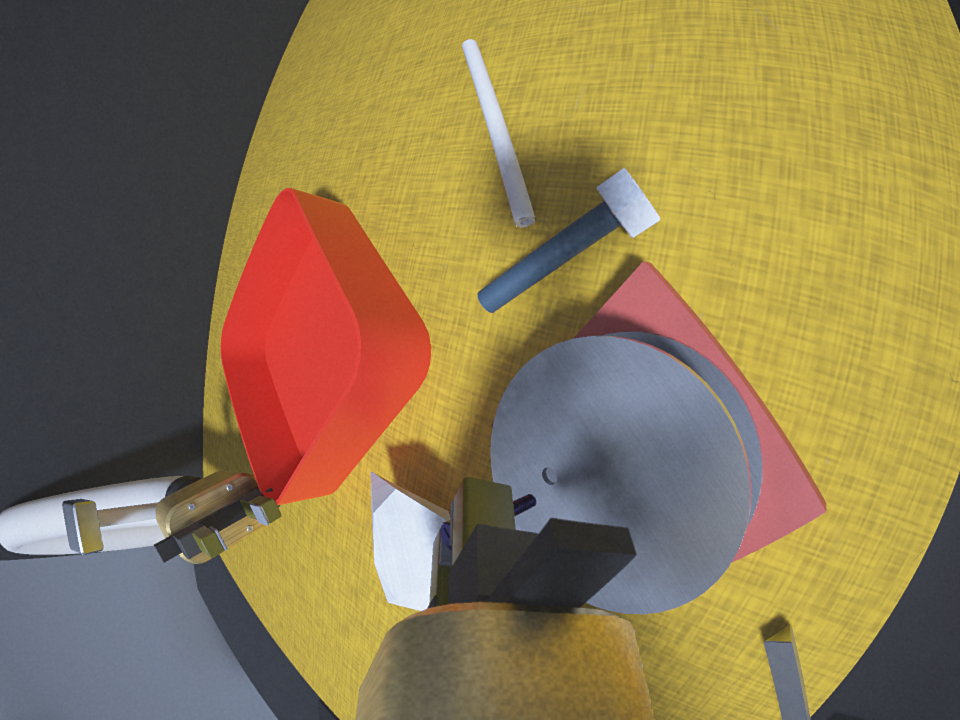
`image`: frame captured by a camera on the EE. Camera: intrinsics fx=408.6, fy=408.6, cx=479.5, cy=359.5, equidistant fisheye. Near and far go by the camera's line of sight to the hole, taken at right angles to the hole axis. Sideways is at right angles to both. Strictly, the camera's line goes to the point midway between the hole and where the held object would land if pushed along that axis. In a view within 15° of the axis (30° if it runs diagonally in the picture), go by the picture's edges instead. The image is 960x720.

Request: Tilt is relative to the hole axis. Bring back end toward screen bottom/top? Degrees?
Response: Toward screen bottom, 2°

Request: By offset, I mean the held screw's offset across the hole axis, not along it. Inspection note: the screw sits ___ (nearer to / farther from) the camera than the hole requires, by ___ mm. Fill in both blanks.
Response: Farther from, 5.2 mm

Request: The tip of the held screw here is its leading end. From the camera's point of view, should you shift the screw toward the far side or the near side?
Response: The near side

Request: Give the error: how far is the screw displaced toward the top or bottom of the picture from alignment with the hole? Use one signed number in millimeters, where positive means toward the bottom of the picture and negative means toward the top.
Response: +4.4 mm

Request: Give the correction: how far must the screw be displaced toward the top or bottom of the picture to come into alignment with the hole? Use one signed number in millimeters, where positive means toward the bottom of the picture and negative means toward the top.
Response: -4.4 mm
